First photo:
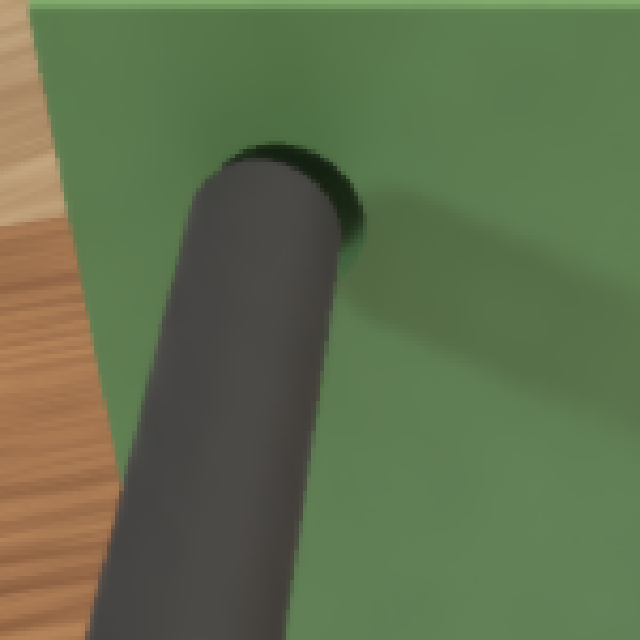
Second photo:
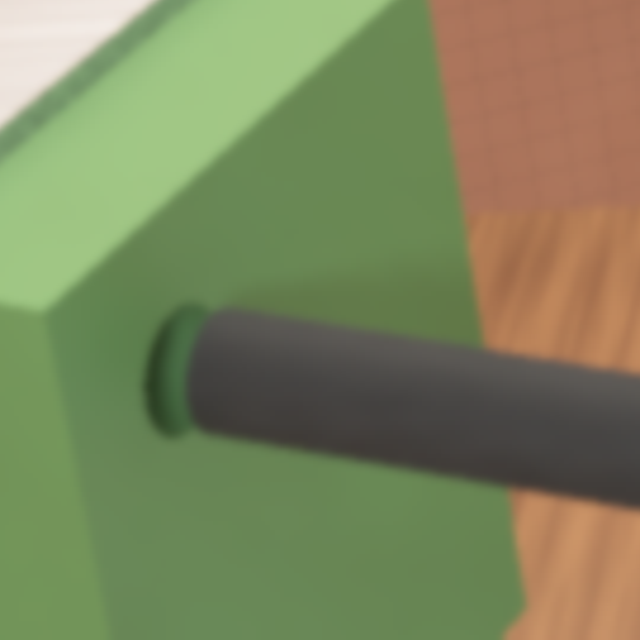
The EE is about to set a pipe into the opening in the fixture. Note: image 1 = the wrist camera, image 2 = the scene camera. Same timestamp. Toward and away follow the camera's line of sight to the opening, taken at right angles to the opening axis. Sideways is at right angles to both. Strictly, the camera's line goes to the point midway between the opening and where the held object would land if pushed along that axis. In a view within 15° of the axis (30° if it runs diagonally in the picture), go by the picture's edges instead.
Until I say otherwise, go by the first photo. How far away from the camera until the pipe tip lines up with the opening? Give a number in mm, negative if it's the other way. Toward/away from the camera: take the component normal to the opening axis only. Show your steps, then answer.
The first photo: tip at [264, 233], opening at [285, 220]
The second photo: tip at [219, 371], opening at [182, 370]
Let g be the gap along the axis, d the offset away from the first photo's camera, and s the offset to the right in the first photo
s ≈ -1.1 mm
In the first photo it looks 1.2 mm out along the axis: 0.46 g + 0.89 d + 0.01 s = 1.2
In the second photo it looks 2.8 mm out along the axis: 0.83 g + 0.16 d + 0.53 s = 2.8
Solving: g = 4.2 mm, d = -0.8 mm
So: +0.8
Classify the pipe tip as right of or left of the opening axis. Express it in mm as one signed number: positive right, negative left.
-1.1
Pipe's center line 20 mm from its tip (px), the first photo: [233, 394]
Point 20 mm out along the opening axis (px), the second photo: [401, 413]
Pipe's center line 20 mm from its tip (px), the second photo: [446, 409]
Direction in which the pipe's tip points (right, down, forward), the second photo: [-0.89, -0.05, 0.46]
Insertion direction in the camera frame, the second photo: [-0.87, -0.06, 0.49]
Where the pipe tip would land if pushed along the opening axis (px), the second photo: [175, 362]
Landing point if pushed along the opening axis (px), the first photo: [273, 203]
